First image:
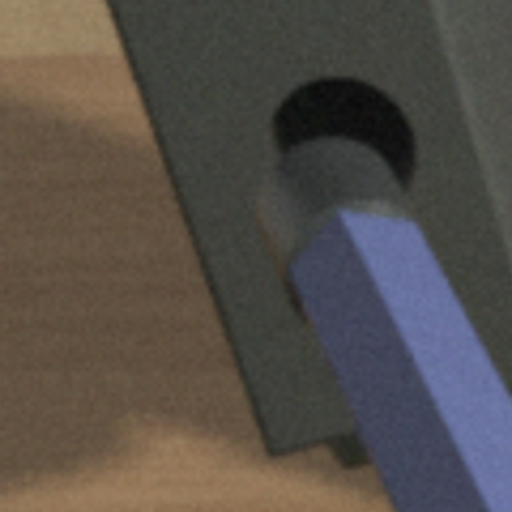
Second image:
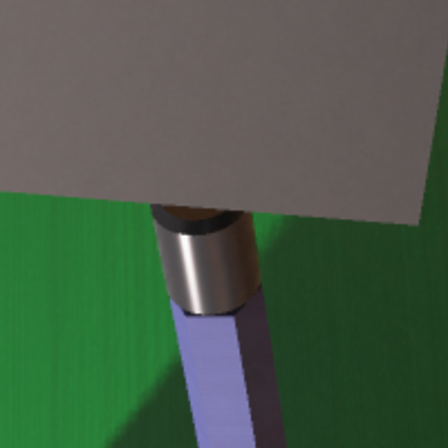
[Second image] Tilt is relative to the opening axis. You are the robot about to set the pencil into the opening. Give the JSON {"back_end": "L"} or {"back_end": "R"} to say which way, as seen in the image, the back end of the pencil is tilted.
{"back_end": "R"}
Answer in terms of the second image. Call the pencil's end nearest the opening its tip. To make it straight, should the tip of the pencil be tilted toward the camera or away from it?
The tip should be tilted 14° toward the camera.
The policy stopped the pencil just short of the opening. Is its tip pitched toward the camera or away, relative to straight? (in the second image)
Its tip is pitched away from the camera.
